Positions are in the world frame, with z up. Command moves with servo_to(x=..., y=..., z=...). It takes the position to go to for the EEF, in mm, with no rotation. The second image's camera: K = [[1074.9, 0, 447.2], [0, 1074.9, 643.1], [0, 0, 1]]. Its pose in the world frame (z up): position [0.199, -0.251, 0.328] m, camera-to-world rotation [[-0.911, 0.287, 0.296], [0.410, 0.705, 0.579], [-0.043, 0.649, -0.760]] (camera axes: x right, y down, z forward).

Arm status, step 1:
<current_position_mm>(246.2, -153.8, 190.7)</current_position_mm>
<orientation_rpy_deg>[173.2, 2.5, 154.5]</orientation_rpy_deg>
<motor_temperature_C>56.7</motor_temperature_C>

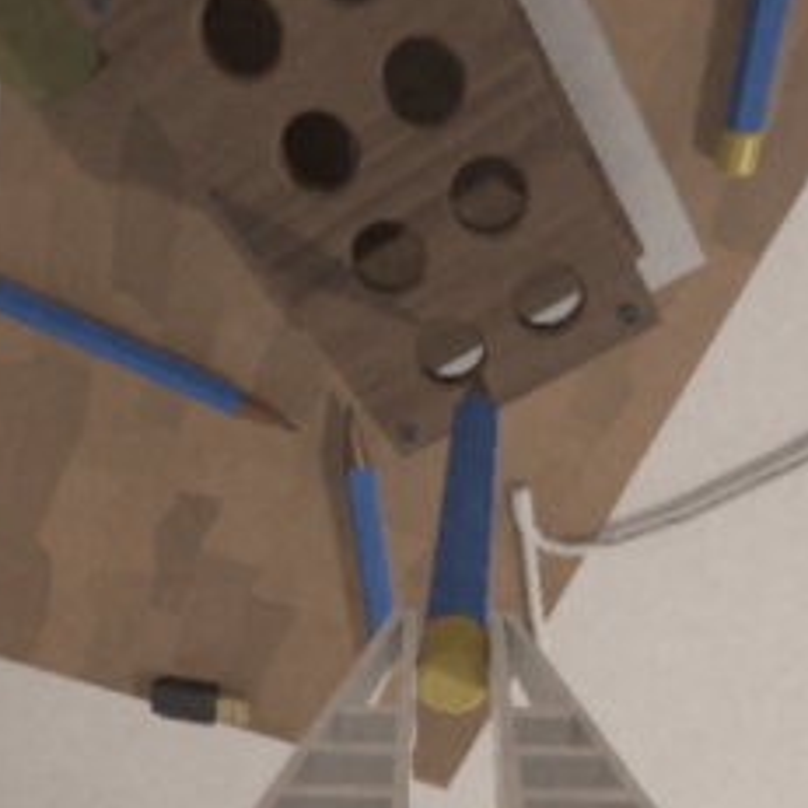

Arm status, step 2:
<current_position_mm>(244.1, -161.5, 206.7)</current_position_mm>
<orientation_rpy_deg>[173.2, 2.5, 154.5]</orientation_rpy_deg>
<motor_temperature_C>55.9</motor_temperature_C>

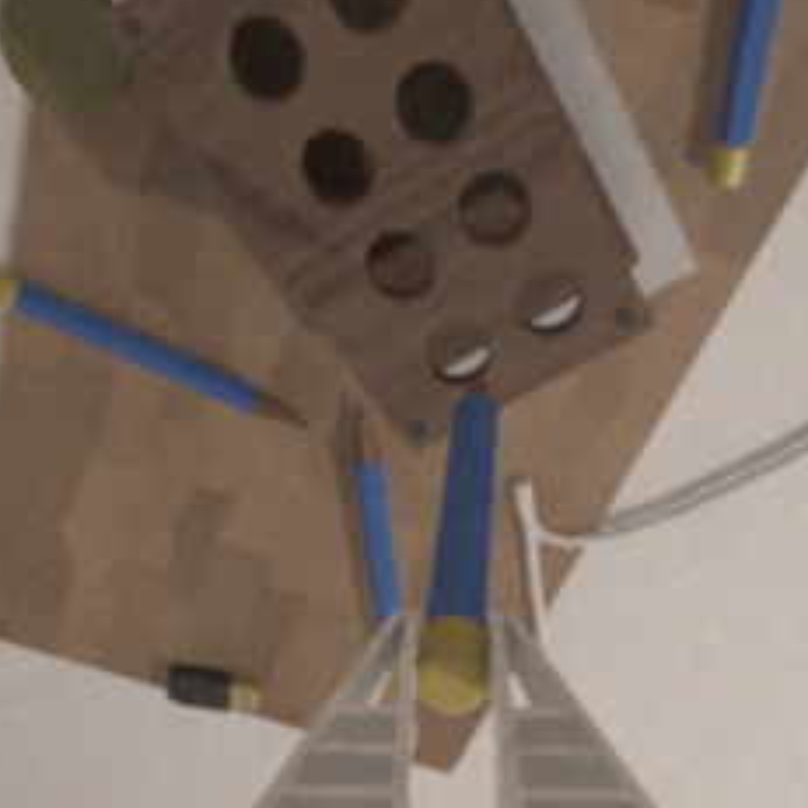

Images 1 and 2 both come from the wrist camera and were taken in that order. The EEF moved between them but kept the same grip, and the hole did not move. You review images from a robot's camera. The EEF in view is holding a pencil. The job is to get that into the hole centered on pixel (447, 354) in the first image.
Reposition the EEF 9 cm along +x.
servo_to(x=334.1, y=-161.5, z=206.7)
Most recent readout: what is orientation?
[173.2, 2.5, 154.5]
